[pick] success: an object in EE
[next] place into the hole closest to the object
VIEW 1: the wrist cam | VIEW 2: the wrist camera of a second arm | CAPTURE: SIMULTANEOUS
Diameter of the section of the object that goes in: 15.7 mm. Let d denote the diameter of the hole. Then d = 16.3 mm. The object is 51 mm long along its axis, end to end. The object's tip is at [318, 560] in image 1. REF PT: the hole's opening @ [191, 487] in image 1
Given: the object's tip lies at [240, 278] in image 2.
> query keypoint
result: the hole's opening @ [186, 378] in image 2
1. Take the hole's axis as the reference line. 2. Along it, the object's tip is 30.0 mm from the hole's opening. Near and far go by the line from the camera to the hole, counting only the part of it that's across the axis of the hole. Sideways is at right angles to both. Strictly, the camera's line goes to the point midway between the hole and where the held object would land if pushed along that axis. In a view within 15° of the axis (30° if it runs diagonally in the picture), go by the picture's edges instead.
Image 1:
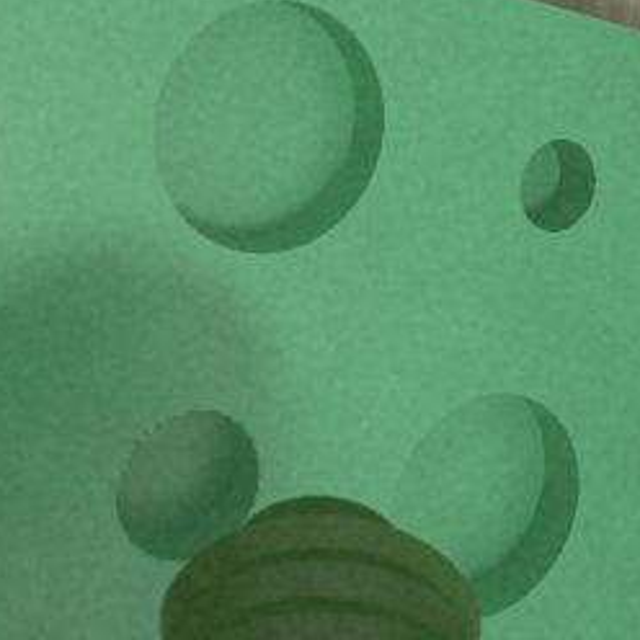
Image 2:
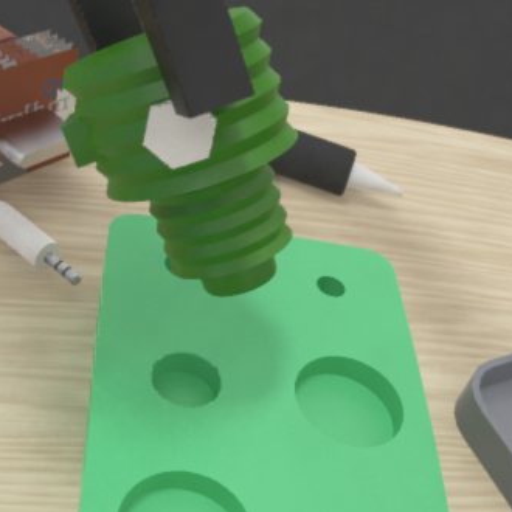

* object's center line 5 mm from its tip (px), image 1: [319, 610]
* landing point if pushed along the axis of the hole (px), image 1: [186, 431]
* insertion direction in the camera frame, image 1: [-0.42, -0.07, 0.91]
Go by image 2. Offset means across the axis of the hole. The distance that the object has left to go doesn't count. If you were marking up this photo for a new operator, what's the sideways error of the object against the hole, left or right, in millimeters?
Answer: Right, 5.4 mm
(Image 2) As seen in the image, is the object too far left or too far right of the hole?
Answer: Too far right
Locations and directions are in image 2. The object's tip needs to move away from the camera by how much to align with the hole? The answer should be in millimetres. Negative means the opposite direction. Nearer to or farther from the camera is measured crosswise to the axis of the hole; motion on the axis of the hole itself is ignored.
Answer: -3.3
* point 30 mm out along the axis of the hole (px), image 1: [323, 629]
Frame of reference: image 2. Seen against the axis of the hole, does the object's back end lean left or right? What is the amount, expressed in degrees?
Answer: left, 31°
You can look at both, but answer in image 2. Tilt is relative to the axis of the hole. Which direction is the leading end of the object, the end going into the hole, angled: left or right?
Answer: right
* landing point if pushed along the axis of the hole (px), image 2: [212, 374]
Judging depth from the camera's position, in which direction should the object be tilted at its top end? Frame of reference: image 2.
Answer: Toward the camera's position
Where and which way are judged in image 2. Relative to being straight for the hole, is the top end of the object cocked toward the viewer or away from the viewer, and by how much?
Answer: Away from the viewer, 14°
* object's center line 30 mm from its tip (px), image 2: [194, 141]
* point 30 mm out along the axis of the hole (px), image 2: [212, 281]
